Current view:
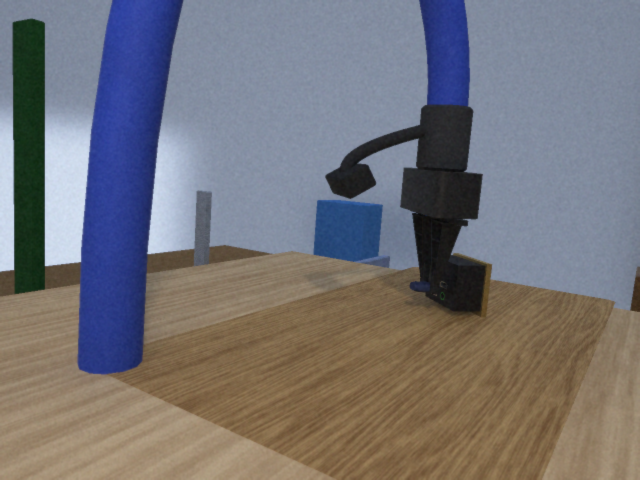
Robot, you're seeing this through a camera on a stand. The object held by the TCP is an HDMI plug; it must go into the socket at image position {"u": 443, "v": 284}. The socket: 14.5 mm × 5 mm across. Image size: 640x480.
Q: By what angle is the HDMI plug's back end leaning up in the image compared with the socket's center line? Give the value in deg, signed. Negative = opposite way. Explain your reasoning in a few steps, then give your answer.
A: Tip at (438, 287)
30 mm back along its center line: (414, 286)
If it were straight, that would be at (414, 287)
The difference has a component of 0.9 px up in the image
At about 0.88 px/mm, that's 0.9 / 0.88 = 1.0 mm
Its back end leans asin(1.0 / 30) = 2° that way, so its tip points down in the image
Final answer: +2
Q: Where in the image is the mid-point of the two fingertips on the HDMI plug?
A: (428, 289)
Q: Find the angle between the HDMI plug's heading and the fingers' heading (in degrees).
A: 87°
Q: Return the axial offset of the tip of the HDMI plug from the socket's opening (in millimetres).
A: 4.7 mm
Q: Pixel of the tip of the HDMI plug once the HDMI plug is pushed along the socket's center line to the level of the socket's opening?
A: (441, 287)
